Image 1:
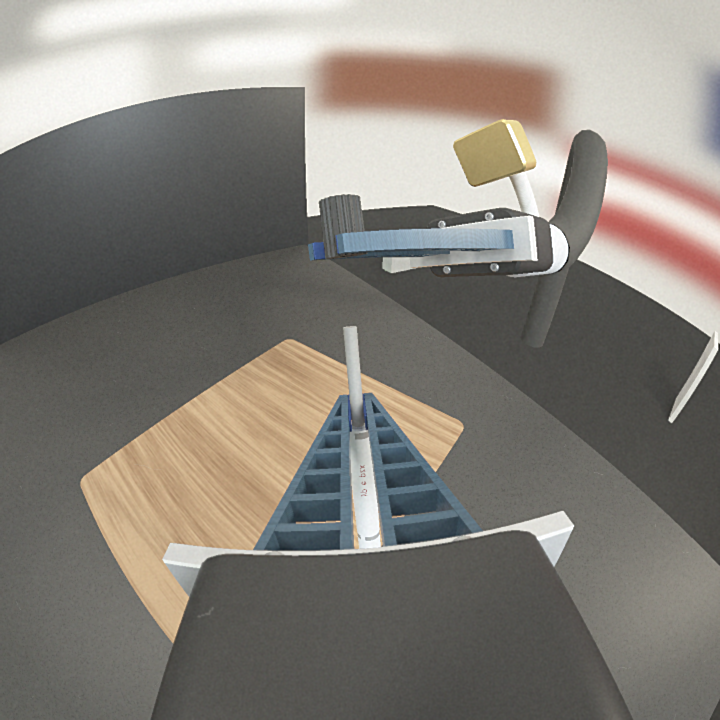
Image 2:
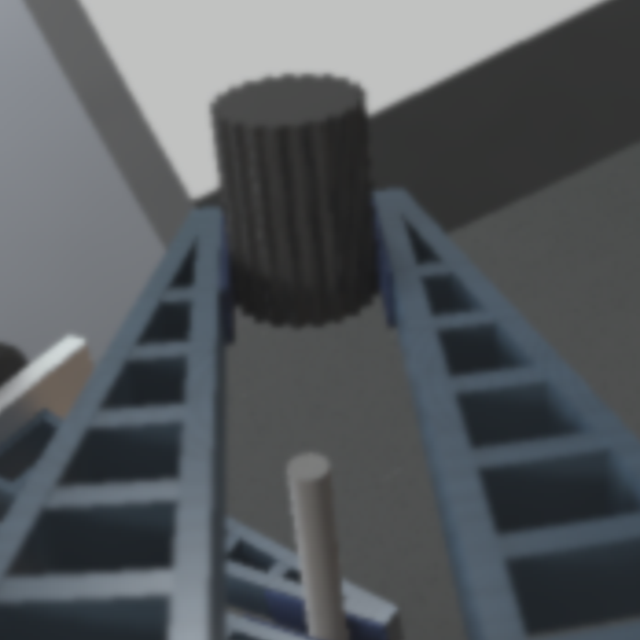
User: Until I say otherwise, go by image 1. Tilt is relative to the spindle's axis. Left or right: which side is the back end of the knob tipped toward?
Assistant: Left
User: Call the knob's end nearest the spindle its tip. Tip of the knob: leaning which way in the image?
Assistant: Right
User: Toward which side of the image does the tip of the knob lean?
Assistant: Right
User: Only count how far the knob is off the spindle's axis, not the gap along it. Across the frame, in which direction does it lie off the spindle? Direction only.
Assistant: right
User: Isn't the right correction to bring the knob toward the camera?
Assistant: Yes
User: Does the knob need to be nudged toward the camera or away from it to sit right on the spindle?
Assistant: Toward it
